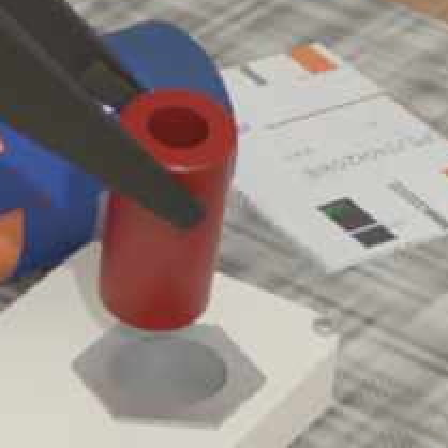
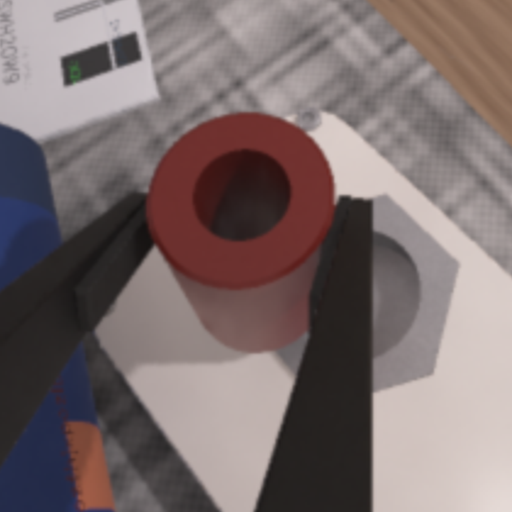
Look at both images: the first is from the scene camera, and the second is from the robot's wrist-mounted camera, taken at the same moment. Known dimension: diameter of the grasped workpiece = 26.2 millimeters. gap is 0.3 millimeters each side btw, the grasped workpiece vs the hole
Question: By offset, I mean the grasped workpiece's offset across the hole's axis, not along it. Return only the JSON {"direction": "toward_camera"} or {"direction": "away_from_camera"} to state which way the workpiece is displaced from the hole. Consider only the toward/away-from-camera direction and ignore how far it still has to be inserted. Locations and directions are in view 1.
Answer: {"direction": "away_from_camera"}

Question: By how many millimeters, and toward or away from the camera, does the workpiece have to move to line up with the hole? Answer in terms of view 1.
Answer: 17 mm toward the camera.

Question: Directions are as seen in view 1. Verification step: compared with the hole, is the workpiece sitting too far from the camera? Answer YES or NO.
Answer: YES

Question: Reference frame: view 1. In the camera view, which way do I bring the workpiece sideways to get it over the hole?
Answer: To the right

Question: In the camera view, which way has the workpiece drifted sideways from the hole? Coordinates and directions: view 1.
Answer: To the left

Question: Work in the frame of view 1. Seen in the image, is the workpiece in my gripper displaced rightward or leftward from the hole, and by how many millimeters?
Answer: Leftward, 5 mm

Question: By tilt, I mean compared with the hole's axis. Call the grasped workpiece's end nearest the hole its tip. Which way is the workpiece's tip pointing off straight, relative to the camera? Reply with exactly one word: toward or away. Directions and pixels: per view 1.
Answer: away

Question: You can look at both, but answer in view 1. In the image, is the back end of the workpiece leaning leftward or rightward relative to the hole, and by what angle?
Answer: Rightward, 3°

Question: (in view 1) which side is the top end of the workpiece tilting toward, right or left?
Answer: right

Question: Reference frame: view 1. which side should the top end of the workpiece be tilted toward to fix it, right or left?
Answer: left
